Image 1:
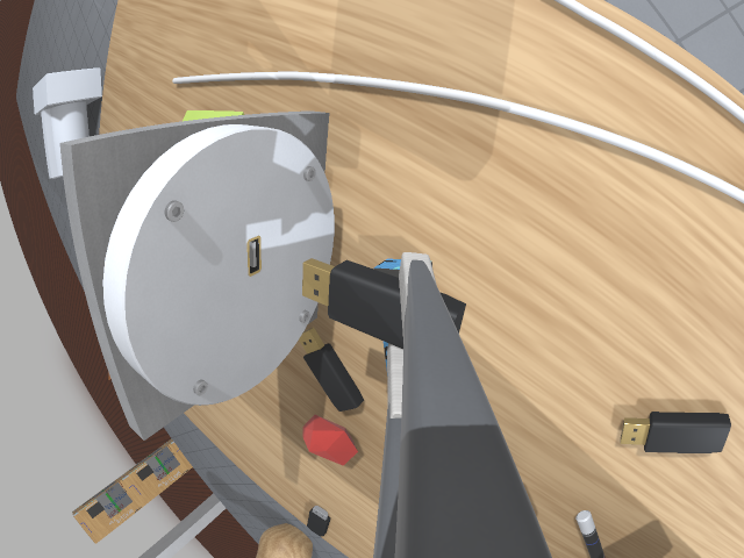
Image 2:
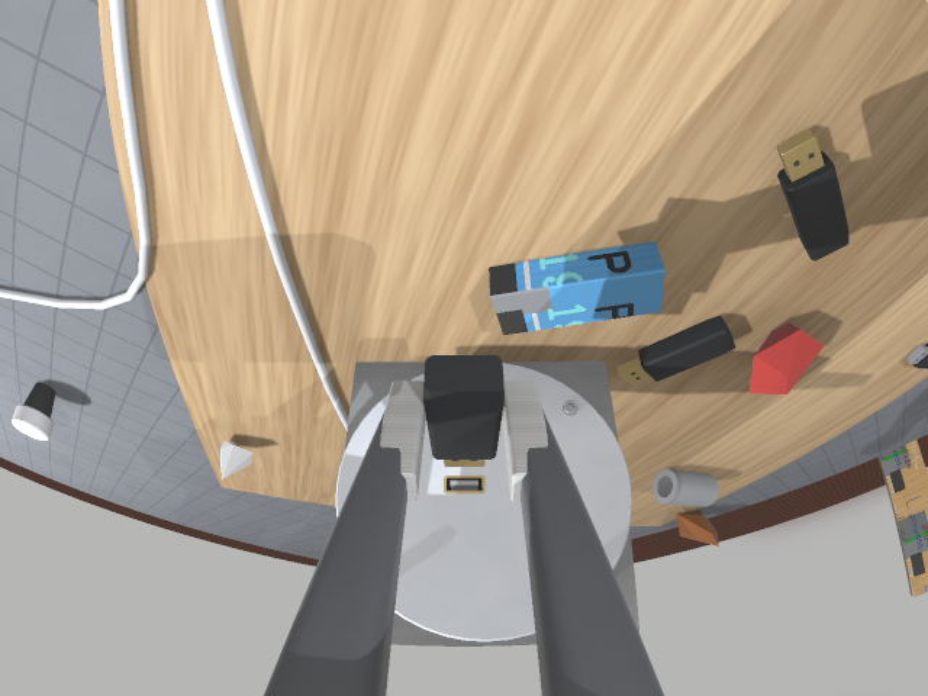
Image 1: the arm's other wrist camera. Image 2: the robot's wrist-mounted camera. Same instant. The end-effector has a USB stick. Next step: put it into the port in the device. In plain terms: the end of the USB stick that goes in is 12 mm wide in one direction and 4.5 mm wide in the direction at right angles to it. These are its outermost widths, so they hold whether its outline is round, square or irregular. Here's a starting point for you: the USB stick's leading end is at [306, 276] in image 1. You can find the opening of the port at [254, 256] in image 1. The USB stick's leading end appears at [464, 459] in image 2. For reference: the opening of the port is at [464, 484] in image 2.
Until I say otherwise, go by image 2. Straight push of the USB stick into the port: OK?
Yes. It's lined up and straight, so guide it straight in.
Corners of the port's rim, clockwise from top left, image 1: [249, 242], [258, 238], [259, 269], [250, 274]
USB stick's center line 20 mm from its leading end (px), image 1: [359, 297]
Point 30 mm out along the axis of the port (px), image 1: [322, 283]
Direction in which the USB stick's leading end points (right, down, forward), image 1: [-0.86, -0.31, 0.41]
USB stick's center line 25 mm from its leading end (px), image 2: [464, 424]
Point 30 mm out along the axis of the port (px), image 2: [464, 451]
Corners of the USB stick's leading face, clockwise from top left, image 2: [444, 452], [484, 452], [484, 466], [444, 466]
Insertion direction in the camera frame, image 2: [0.00, 0.56, 0.83]
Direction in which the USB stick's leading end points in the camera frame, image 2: [0.00, 0.56, 0.83]
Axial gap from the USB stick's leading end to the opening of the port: 23.6 mm
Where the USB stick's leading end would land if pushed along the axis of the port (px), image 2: [464, 484]
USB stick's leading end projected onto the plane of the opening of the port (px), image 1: [254, 256]
